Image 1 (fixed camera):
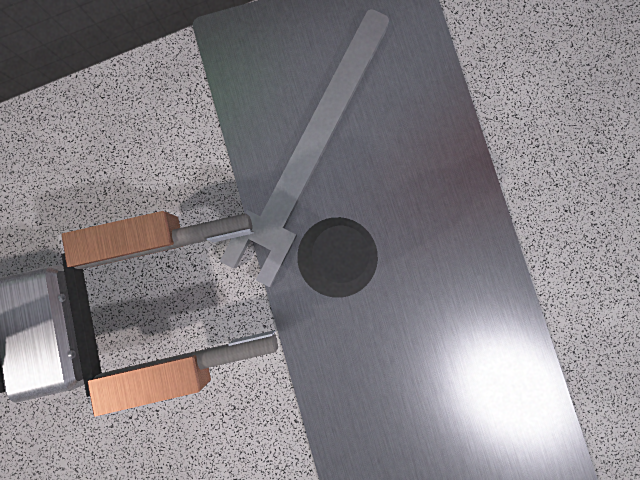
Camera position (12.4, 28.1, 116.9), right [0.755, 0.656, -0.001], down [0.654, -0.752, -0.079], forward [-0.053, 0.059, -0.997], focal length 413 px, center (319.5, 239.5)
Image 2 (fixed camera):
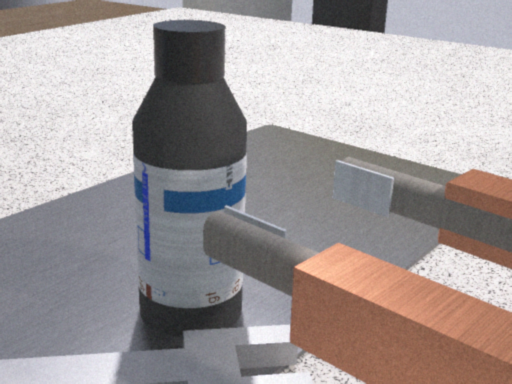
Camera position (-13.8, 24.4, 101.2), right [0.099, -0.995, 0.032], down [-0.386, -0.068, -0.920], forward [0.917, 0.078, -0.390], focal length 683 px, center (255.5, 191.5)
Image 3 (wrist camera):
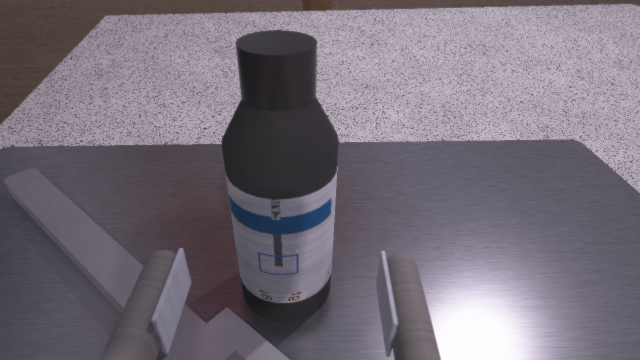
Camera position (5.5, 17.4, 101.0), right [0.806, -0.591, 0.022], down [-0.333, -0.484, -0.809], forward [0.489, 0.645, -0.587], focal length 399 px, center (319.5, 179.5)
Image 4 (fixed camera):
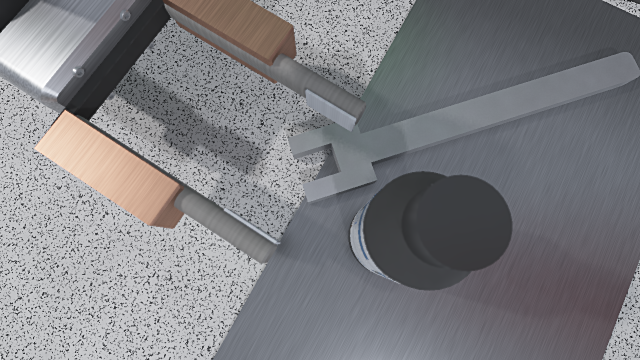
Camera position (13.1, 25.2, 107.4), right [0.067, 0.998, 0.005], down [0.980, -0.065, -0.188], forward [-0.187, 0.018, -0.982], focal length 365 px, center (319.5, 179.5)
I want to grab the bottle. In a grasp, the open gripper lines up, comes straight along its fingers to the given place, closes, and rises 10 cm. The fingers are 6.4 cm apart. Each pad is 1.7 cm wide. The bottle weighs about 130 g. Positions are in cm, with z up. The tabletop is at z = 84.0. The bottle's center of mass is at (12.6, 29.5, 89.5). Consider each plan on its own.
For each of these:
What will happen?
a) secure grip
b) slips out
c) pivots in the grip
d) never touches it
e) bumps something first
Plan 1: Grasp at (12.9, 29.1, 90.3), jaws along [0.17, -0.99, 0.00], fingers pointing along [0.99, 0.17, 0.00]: a
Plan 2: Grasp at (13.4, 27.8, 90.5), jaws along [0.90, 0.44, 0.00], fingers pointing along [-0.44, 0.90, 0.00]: b
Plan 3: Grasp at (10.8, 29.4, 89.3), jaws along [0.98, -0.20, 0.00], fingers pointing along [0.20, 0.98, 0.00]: e
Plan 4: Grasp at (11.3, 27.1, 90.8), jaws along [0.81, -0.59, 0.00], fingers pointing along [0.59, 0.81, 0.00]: d
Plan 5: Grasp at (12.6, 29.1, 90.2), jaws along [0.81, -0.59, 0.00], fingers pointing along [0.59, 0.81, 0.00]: a
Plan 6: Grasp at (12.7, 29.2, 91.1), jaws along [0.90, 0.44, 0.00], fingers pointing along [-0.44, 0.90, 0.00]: a
